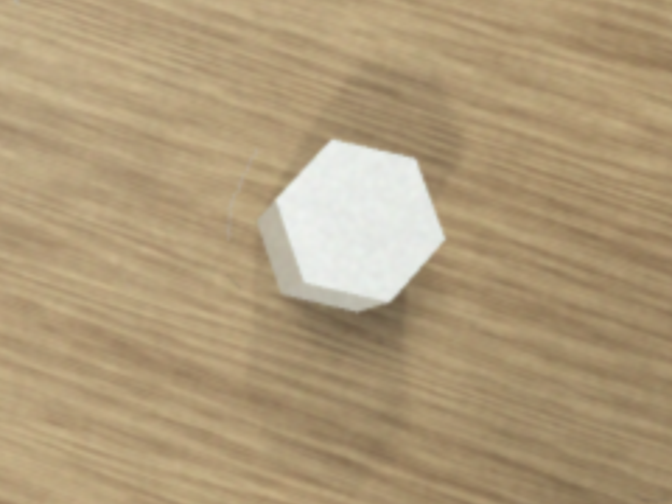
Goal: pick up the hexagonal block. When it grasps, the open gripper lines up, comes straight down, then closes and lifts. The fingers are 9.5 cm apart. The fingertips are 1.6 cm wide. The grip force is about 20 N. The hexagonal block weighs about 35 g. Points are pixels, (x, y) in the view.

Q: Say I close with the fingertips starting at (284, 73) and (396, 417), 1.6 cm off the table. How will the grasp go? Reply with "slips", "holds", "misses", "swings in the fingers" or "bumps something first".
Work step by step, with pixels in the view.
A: Way in: clear.
The fingers overlap it by 1.7 cm from their tips.
Width at the pads: 4.2 cm
Once gripped, the pads press on it head-on.
Weight: about 35 g
Center of mass: (345, 229), 0.2 cm horizontally from the middle of where it's gripped
The pads can hold that.
Answer: holds
